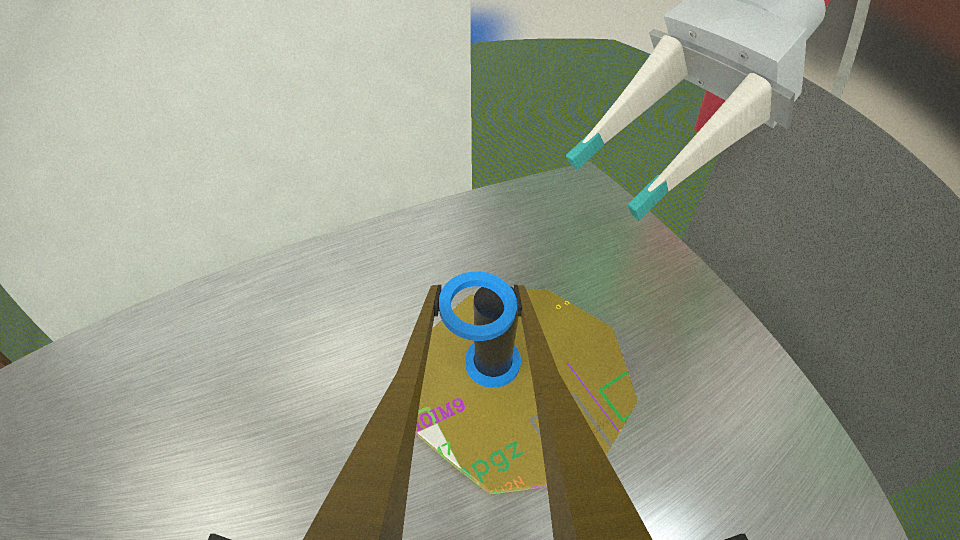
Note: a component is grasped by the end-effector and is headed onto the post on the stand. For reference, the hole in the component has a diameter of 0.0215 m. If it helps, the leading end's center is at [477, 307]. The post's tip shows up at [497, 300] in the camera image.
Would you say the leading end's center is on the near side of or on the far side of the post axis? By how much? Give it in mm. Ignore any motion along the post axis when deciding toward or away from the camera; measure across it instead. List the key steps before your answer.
Leading end at [477, 307], post at [497, 300]
Gap along the axis ≈ 8.4 mm
Pushed straight on, it lands at [477, 319]
Its miss has a component of 20.2 px to the near side
Scale that way ≈ 1.88 px/mm
Offset = 20.2 / 1.88 = 10.7 mm
=> Near side, 10.7 mm

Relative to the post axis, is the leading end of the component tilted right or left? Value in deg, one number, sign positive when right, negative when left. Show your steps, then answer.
Leading end at [477, 307]
10 mm back along its center line: [479, 292]
If it were straight, that would be at [477, 291]
The difference has a component of 1.7 px right
At about 2.64 px/mm, that's 1.7 / 2.64 = 0.6 mm
Its top leans asin(0.6 / 10) = 3° that way, so its leading end points left
=> -3

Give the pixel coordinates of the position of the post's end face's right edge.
[520, 300]

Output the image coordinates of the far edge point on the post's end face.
[497, 282]

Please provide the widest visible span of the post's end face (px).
47 px

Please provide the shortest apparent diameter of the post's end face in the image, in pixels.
37 px

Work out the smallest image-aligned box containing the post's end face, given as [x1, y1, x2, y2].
[473, 282, 520, 319]

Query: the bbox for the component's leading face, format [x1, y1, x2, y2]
[439, 277, 515, 341]

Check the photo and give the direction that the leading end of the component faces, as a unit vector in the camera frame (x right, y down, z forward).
[-0.06, 0.64, 0.77]

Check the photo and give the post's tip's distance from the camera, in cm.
16.2 cm

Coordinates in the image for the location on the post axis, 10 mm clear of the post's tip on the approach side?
[498, 285]

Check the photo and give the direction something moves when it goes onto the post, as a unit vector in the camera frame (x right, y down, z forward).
[0.00, 0.68, 0.73]

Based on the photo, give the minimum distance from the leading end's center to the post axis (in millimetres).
13.4 mm
